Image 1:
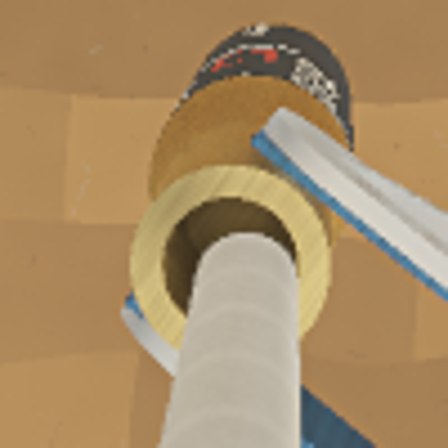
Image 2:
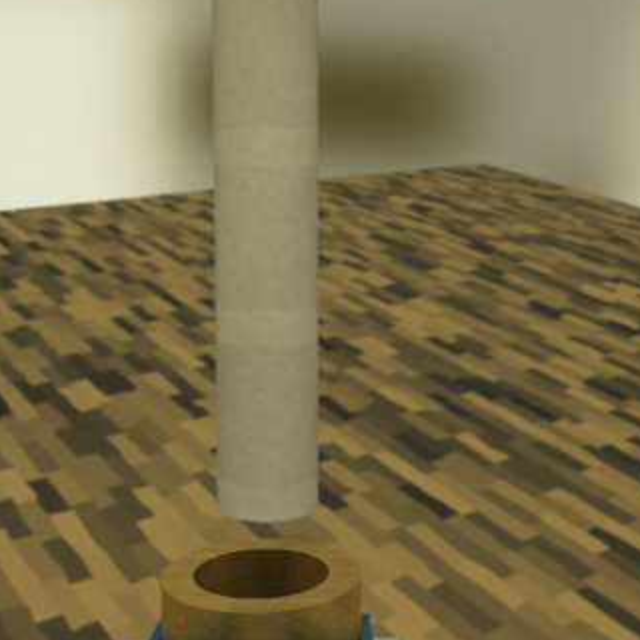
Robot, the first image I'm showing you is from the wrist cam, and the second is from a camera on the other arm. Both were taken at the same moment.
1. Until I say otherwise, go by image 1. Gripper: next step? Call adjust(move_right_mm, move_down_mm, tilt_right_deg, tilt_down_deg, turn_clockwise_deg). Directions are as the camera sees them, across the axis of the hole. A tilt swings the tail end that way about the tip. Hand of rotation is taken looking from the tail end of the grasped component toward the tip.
adjust(-1.8, -0.3, -1, 0, 0)
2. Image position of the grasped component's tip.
(246, 283)
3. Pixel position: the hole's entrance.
(230, 265)
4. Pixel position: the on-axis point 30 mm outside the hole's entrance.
(212, 336)
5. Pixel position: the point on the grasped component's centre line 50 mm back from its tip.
(232, 429)
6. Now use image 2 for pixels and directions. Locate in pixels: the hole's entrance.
(261, 572)
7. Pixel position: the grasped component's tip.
(267, 504)
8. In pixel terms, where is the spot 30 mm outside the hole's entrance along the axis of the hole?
(254, 252)
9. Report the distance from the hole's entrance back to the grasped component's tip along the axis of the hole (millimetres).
7 mm
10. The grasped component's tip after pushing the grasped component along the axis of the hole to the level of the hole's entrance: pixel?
(269, 578)
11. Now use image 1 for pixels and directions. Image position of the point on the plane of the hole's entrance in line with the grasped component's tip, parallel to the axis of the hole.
(249, 269)
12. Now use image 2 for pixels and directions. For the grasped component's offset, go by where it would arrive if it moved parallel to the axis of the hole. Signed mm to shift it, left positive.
1 mm
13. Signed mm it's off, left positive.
-1 mm
